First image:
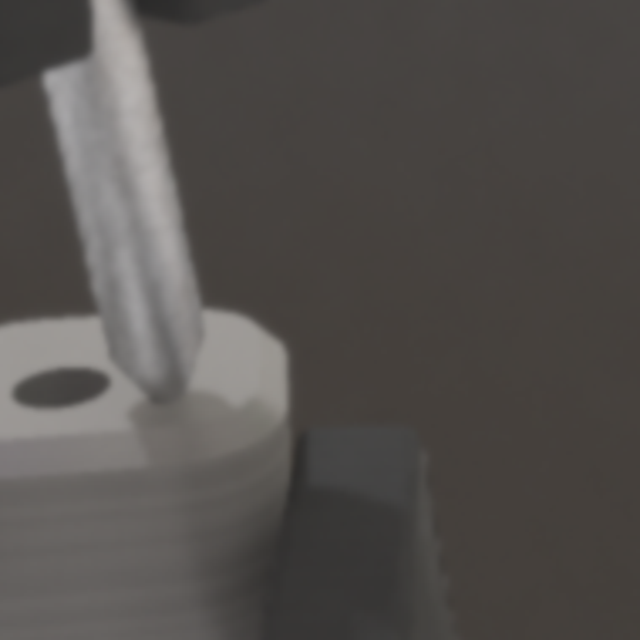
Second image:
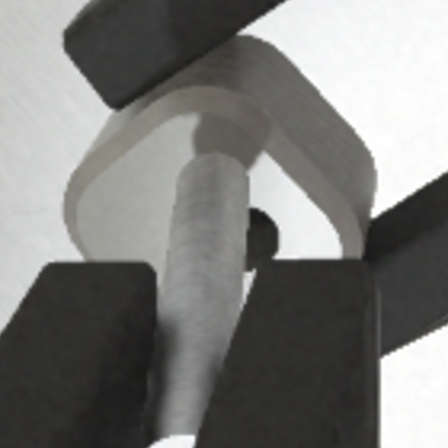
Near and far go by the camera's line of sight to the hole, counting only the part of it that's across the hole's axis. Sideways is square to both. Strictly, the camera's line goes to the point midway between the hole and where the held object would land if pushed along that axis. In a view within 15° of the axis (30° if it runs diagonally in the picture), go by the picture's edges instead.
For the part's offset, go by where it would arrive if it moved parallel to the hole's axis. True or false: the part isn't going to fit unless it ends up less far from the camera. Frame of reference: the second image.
False
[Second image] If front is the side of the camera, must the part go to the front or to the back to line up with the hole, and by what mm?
To the back, 6.2 mm.
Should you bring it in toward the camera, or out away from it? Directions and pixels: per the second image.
Out away from it
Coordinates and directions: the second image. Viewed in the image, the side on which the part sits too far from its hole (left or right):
Left
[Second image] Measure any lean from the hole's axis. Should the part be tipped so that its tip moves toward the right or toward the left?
Its tip should move toward the right.
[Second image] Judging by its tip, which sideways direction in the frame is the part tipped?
Left
